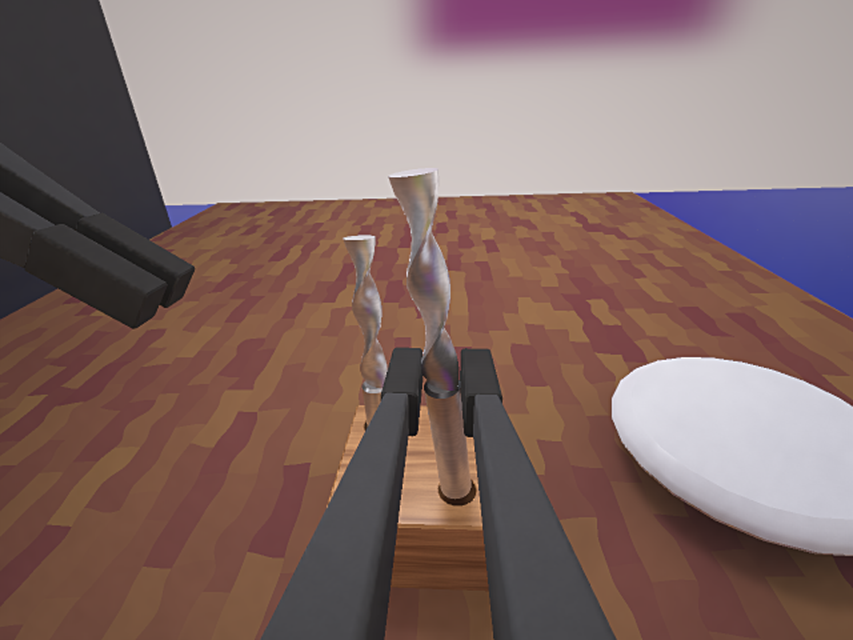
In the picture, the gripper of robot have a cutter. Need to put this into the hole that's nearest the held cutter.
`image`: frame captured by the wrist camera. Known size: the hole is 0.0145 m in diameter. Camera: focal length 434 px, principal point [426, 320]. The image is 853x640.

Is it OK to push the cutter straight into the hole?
Not yet. Swing the cutter's upper end 5° to the right and 5° away from the viewer, pivoting on its leading end. Then guide it straight in.
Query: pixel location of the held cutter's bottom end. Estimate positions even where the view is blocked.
[456, 487]
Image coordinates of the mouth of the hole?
[457, 489]
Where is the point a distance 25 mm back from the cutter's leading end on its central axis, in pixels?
[450, 443]
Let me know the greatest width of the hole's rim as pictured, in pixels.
38
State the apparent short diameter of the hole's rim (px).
31
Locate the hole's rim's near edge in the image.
[457, 505]
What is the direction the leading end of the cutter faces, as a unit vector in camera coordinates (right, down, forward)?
[0.12, 0.83, 0.55]
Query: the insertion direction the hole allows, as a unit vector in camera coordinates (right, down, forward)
[0.03, 0.88, 0.48]
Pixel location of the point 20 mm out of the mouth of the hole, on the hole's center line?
[457, 451]
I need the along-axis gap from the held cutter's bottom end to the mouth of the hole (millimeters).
1.7
